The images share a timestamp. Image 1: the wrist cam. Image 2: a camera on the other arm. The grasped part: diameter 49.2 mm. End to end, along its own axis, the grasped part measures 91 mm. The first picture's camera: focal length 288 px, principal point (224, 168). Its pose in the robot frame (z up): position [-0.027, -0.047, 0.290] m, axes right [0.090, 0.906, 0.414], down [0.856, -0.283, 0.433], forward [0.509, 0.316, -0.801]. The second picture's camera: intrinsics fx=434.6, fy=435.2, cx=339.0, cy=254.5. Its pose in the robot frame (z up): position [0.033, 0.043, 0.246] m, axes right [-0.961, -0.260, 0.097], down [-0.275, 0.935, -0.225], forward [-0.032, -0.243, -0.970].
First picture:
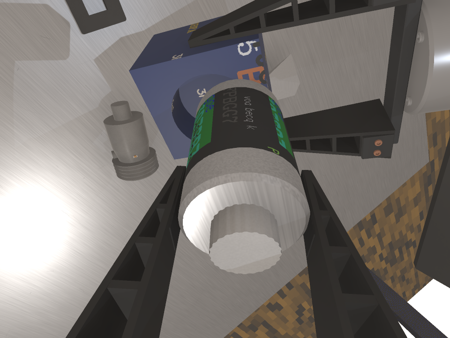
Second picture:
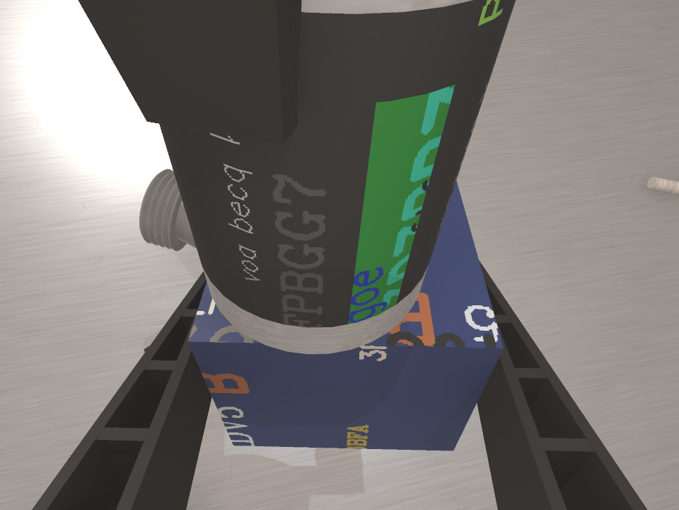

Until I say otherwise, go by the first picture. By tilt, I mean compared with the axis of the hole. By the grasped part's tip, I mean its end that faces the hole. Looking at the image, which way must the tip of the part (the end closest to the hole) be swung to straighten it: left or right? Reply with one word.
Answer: right
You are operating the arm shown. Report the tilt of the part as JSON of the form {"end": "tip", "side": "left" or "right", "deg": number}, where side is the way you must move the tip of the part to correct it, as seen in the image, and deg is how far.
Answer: {"end": "tip", "side": "right", "deg": 3}
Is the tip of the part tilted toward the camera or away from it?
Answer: away
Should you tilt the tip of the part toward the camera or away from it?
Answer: toward
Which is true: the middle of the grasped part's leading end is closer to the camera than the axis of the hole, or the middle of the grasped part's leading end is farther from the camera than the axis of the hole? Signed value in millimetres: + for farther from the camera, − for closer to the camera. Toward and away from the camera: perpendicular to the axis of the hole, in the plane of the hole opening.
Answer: -2
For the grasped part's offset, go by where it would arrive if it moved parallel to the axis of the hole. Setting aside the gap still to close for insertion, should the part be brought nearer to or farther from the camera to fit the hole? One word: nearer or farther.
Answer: farther
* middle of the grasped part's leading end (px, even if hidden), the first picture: (238, 118)
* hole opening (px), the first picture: (213, 114)
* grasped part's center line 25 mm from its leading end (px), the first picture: (239, 142)
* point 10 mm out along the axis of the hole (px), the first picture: (211, 123)
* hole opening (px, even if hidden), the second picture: (333, 233)
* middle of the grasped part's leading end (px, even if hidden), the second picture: (316, 262)
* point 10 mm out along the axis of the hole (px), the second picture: (333, 203)
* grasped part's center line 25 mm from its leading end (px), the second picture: (317, 178)
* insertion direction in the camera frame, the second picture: [0.00, 0.70, 0.71]
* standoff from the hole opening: 4 mm
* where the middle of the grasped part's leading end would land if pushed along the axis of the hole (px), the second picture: (316, 274)
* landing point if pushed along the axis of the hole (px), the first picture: (238, 114)
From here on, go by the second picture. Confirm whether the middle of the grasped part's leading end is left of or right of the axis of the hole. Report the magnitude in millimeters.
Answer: 5 mm left
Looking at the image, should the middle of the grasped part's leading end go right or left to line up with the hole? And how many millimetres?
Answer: 5 mm right
